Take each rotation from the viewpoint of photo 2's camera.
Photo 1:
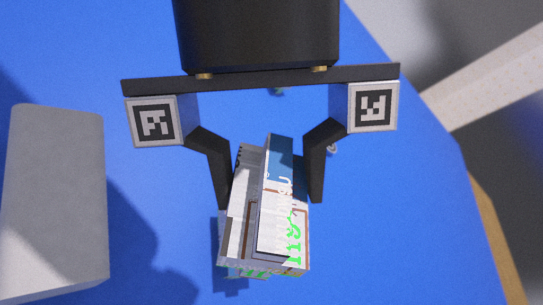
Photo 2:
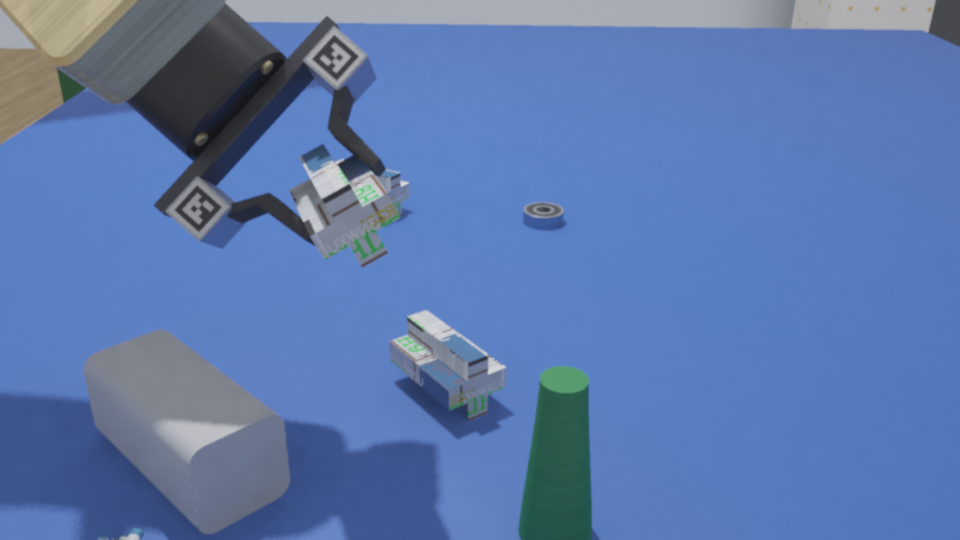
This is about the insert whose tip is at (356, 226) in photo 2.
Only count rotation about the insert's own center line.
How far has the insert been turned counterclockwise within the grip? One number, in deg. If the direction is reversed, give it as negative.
-17
